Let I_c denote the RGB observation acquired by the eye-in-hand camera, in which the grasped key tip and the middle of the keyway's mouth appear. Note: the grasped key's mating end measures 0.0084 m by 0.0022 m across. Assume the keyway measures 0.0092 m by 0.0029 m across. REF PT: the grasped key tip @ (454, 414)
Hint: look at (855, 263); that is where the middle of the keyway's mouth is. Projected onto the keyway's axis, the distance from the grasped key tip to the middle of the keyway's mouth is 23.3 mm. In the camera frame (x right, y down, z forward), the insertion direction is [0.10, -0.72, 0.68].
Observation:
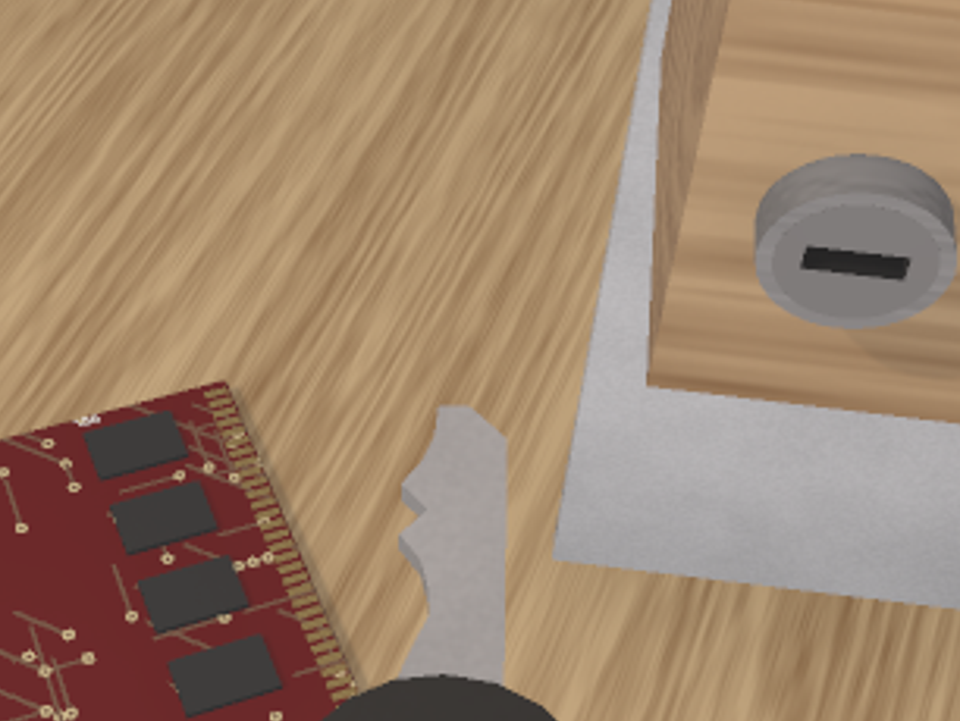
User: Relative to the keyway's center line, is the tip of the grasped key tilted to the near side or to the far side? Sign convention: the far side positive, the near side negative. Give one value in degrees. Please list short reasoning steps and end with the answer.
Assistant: Tip at (454, 414)
20 mm back along its center line: (446, 635)
If it were straight, that would be at (428, 626)
The difference has a component of 9.1 px to the far side
At about 7.67 px/mm, that's 9.1 / 7.67 = 1.2 mm
Its rear end leans asin(1.2 / 20) = 3° that way, so its tip points to the near side
So: -3
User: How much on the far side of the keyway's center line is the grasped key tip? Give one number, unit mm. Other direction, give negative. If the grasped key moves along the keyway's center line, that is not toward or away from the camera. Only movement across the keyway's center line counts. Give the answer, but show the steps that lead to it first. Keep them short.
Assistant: Tip at (454, 414), keyway at (855, 263)
Gap along the axis ≈ 23.3 mm
Pushed straight in, it lands at (479, 206)
Its miss has a component of 43.2 px to the near side
Scale that way ≈ 7.98 px/mm
Offset = 43.2 / 7.98 = 5.4 mm
So: -5.4
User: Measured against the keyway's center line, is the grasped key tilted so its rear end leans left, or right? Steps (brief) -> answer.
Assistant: Tip at (454, 414)
20 mm back along its center line: (446, 635)
If it were straight, that would be at (428, 626)
The difference has a component of 17.7 px right
At about 13.58 px/mm, that's 17.7 / 13.58 = 1.3 mm
Its rear end leans asin(1.3 / 20) = 4° that way, so its tip points left
So: Right
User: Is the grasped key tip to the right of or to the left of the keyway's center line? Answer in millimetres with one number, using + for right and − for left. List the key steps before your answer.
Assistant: Tip at (454, 414), keyway at (855, 263)
Gap along the axis ≈ 23.3 mm
Pushed straight in, it lands at (479, 206)
Its miss has a component of 377.5 px left
Scale that way ≈ 11.57 px/mm
Offset = 377.5 / 11.57 = 32.6 mm
So: -32.6
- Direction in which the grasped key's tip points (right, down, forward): [0.03, -0.76, 0.64]
